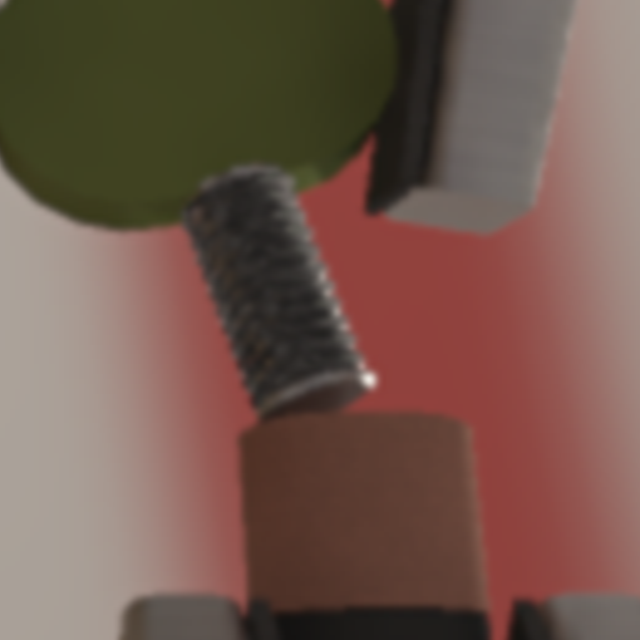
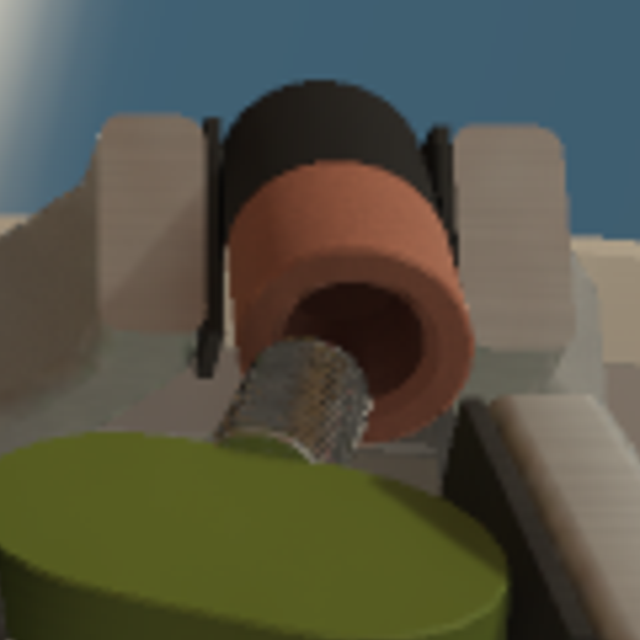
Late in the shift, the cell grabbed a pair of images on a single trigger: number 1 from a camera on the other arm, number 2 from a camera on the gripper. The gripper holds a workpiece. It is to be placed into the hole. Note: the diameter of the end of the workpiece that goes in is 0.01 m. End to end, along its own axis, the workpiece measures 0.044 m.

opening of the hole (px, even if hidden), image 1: [352, 430]
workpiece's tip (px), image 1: [315, 403]
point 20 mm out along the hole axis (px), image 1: [333, 190]
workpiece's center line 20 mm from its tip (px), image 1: [229, 184]
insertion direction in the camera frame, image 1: [0.00, 0.94, -0.35]
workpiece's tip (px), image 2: [308, 393]
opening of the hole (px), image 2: [354, 349]
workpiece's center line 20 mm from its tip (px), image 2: [259, 497]
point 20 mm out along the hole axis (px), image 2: [383, 499]
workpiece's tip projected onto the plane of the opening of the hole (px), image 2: [306, 382]
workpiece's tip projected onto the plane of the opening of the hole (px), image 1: [316, 423]

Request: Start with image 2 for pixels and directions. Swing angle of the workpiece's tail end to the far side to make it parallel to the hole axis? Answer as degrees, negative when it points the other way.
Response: 12

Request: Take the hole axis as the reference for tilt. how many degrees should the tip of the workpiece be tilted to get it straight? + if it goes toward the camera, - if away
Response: +12°

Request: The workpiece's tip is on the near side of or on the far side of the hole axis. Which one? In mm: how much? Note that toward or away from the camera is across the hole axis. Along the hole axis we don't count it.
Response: far side, 2.6 mm

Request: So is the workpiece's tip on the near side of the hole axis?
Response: no

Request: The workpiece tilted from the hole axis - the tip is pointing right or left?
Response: right

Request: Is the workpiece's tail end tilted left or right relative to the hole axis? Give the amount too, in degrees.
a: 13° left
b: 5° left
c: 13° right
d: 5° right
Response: a

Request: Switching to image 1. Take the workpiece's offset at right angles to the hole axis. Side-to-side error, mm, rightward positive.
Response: -2.7 mm

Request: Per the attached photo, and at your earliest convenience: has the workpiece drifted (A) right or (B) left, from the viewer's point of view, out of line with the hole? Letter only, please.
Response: B

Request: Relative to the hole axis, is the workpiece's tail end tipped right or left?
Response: left

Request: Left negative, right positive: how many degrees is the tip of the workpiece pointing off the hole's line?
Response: 17°
